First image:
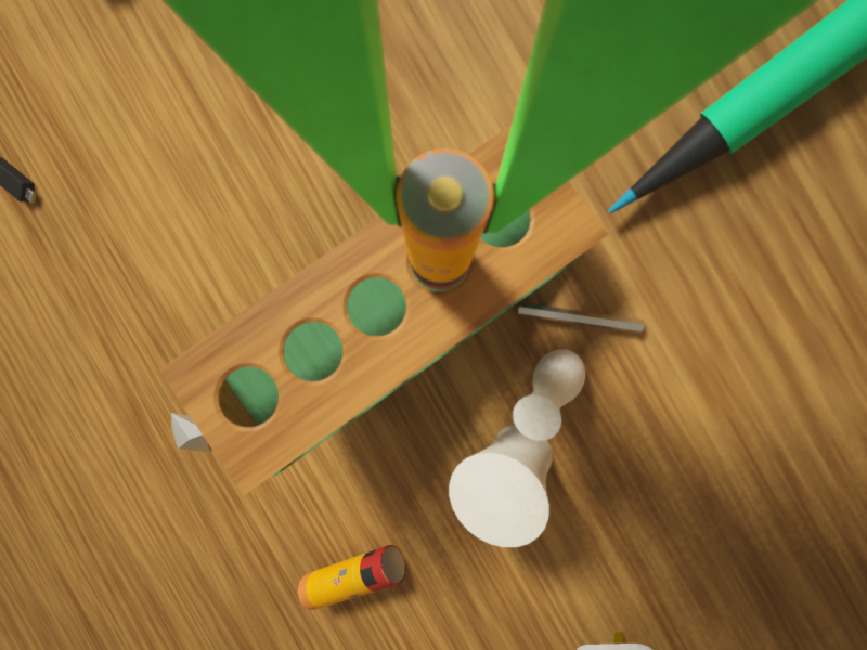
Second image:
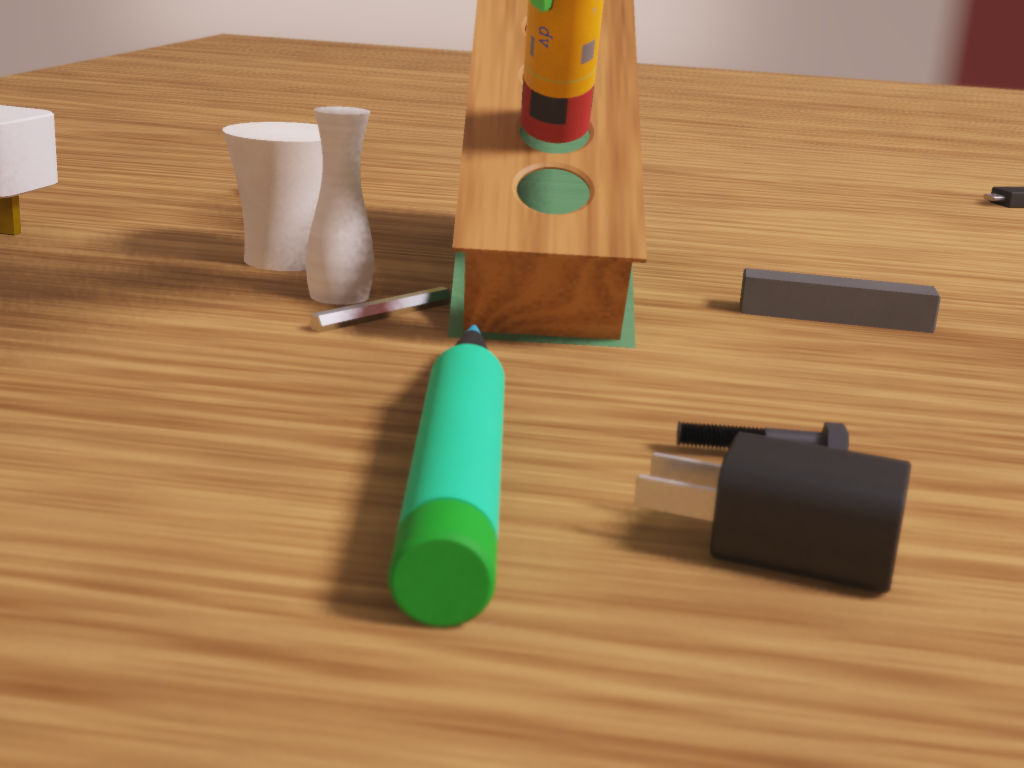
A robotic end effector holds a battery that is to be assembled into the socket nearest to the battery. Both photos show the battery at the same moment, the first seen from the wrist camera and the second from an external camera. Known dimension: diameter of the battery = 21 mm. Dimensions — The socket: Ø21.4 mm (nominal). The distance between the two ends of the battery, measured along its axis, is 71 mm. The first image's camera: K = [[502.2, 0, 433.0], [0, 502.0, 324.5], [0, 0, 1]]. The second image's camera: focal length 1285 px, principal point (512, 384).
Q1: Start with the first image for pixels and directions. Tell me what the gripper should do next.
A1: It's lined up and straight, so slide it straight in.

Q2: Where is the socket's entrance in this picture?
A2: (439, 261)

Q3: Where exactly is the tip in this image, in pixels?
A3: (440, 260)

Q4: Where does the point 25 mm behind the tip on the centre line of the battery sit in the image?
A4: (441, 243)

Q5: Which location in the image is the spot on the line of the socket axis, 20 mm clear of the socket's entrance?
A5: (440, 249)

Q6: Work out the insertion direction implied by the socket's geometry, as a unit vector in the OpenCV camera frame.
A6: [0.00, 0.07, 1.00]

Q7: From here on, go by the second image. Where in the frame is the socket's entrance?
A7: (554, 129)

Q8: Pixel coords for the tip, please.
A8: (555, 122)

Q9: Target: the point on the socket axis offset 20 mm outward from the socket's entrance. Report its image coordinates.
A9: (559, 74)

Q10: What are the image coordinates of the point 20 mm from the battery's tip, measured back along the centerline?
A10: (560, 66)

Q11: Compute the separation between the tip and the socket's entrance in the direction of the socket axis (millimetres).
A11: 2.7 mm

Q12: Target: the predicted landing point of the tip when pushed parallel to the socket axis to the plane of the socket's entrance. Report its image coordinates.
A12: (554, 129)

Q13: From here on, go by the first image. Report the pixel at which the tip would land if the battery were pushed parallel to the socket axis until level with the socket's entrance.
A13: (439, 261)
